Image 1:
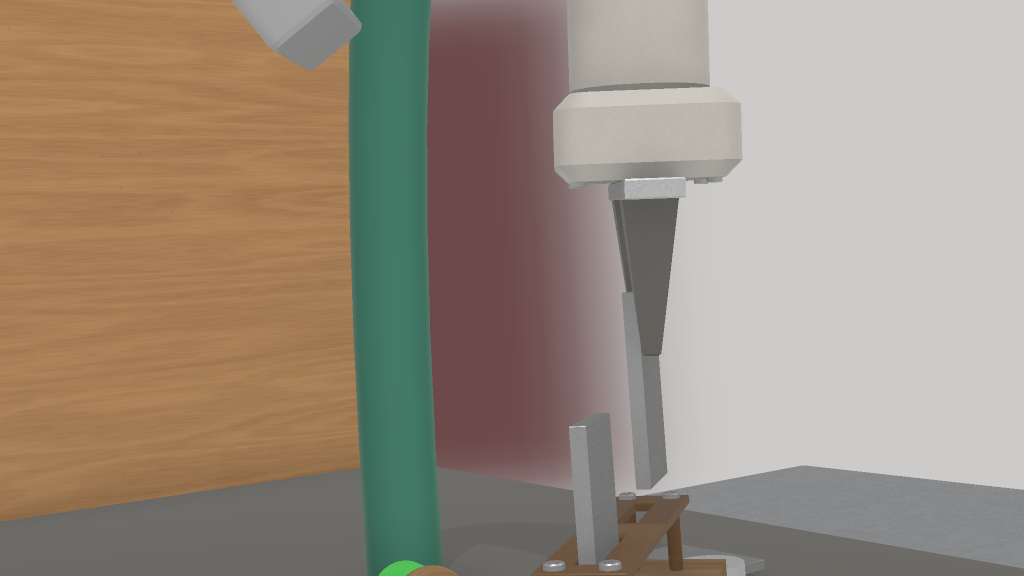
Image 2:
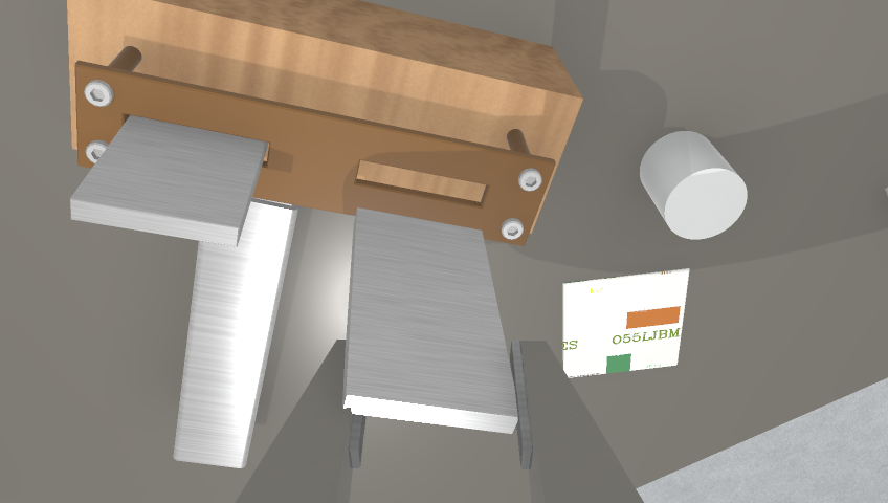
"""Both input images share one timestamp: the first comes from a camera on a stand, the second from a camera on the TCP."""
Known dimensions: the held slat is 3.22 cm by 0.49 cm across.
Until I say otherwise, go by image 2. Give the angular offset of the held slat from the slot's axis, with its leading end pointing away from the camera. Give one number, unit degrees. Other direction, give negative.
0

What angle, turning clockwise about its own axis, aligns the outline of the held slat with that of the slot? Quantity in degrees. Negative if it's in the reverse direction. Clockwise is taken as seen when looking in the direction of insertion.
0

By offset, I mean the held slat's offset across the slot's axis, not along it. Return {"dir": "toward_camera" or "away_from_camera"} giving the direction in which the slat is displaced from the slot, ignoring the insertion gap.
{"dir": "away_from_camera"}

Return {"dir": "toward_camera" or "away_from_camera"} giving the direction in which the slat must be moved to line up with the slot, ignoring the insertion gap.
{"dir": "toward_camera"}

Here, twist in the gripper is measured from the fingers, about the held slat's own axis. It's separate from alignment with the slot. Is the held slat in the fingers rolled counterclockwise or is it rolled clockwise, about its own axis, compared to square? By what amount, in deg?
14° clockwise

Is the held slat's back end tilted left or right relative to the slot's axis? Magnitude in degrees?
0°

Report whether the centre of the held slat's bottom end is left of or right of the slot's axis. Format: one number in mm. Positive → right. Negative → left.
-2

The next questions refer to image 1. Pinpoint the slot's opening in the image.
(635, 512)

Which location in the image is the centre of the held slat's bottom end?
(652, 481)

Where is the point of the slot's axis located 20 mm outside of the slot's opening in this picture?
(631, 452)

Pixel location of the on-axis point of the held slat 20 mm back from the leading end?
(648, 420)

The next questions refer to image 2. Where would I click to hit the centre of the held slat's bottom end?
(418, 226)

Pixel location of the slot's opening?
(422, 184)

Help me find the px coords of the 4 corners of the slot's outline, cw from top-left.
(360, 160), (488, 186), (481, 207), (355, 183)

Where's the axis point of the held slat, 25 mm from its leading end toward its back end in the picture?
(422, 286)

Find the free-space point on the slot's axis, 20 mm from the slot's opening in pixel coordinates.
(426, 226)

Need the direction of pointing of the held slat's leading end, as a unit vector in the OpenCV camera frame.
[-0.07, -0.57, 0.82]

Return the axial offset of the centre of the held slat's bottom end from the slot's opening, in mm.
10

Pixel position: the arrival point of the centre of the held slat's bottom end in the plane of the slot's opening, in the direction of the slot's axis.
(416, 205)

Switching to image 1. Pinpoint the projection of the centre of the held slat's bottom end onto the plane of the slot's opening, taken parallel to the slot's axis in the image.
(654, 512)
